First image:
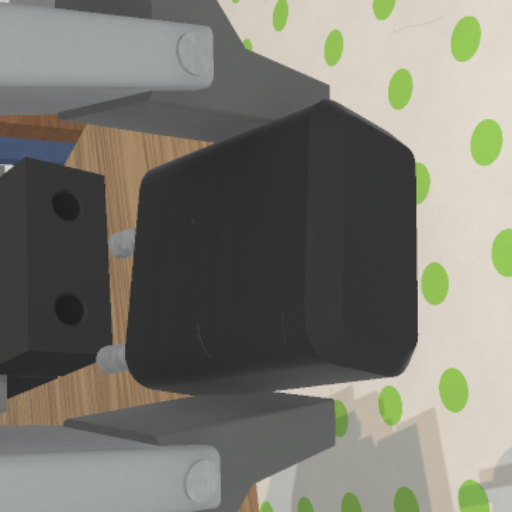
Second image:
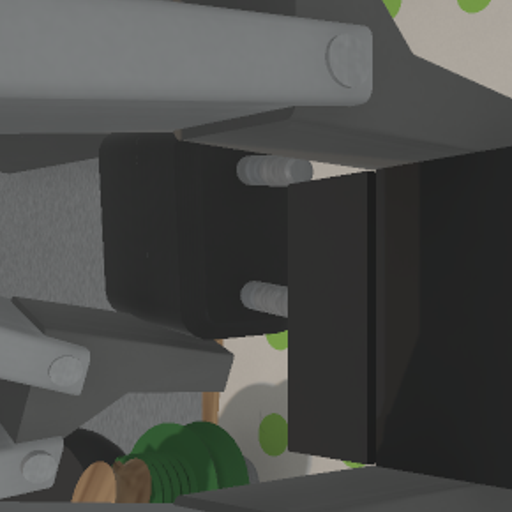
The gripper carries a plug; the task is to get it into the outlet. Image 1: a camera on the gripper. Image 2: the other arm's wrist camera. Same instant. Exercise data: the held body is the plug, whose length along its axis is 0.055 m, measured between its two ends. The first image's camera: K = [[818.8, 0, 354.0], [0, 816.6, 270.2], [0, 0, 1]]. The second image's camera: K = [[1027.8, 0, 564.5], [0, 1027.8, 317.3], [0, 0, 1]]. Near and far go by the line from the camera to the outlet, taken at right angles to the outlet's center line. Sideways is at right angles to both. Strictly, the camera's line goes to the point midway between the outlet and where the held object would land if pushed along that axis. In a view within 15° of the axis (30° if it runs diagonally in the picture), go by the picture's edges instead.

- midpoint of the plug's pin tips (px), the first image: [112, 302]
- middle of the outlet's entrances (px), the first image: [69, 256]
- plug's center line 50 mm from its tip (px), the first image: [350, 241]
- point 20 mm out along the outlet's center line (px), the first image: [134, 218]
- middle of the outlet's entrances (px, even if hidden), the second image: [338, 317]
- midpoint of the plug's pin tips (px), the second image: [302, 239]
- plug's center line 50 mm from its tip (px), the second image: [165, 223]
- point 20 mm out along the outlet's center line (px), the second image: [261, 317]
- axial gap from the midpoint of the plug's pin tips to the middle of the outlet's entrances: 10.7 mm
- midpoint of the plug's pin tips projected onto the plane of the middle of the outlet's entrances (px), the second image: [345, 234]
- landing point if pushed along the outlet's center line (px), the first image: [77, 319]

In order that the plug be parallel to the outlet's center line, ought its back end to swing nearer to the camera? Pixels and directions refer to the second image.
yes

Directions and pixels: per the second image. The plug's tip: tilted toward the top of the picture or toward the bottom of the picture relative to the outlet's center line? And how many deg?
down, 6°

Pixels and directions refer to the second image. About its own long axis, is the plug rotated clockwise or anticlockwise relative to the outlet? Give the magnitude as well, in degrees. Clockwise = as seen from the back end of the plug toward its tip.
clockwise, 5°

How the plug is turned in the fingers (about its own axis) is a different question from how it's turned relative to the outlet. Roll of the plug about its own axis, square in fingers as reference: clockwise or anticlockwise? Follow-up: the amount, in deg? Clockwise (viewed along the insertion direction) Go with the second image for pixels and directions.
clockwise, 14°

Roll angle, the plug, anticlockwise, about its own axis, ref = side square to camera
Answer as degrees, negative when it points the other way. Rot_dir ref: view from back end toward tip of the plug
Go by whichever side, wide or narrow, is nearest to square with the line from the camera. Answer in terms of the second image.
-8

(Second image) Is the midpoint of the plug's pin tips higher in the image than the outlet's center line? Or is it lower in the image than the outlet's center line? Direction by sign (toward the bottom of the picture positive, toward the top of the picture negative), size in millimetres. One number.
-11.0

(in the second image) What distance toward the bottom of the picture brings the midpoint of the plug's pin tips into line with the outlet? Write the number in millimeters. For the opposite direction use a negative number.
11.0

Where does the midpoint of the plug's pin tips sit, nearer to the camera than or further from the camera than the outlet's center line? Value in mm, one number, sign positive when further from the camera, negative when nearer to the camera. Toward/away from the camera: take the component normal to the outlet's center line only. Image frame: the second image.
2.0

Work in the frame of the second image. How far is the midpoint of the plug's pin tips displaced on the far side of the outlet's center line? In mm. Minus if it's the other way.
2.0

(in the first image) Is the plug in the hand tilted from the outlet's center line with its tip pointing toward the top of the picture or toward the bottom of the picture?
up
